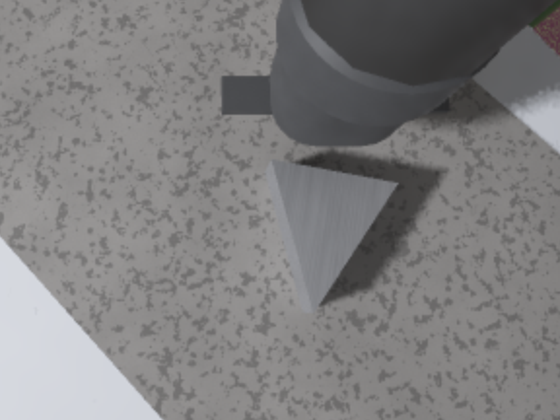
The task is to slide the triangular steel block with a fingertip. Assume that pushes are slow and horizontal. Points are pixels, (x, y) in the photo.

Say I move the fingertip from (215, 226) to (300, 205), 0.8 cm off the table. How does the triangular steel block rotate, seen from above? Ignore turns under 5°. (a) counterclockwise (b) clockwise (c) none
b

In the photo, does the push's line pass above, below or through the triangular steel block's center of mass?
Above it

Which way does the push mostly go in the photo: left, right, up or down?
right
